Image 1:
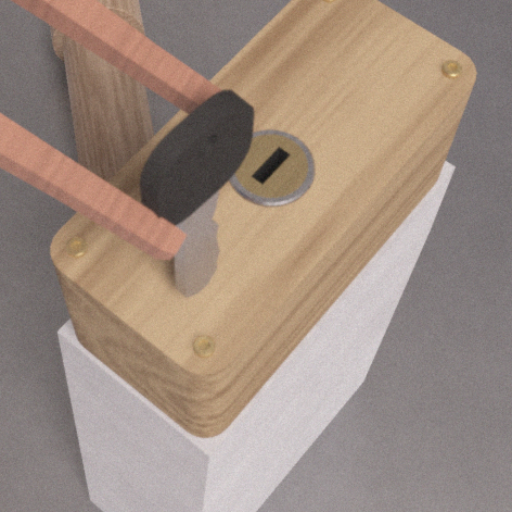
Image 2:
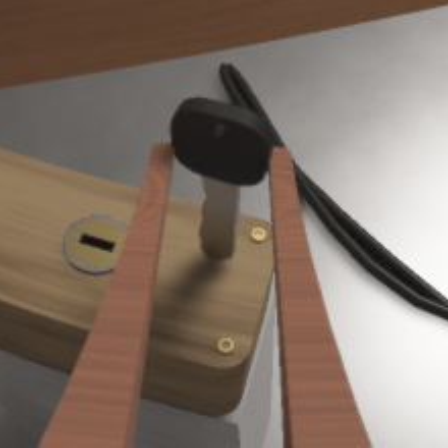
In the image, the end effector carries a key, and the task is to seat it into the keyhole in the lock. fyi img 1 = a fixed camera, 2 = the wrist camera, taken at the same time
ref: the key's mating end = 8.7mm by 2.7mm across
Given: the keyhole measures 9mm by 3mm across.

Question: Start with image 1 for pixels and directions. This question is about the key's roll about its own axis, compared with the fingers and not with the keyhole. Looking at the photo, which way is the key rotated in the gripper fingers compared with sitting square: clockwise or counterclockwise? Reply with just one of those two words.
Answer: clockwise
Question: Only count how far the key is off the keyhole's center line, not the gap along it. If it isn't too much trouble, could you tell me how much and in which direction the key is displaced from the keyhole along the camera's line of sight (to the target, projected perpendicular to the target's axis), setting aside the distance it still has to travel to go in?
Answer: 27 mm toward the camera
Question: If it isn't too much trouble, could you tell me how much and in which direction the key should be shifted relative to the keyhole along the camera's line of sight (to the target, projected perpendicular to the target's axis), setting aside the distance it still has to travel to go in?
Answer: 27 mm away from the camera
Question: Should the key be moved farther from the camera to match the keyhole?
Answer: Yes
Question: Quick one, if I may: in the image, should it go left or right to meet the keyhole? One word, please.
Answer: right
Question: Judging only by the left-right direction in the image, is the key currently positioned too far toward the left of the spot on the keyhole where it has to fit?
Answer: Yes
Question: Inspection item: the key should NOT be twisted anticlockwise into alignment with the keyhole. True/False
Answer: False
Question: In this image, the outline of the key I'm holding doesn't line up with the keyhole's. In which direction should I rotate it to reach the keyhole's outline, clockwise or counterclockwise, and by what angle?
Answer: Counterclockwise, 4°.
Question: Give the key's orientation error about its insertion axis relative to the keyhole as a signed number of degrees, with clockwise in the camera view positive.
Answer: 4°
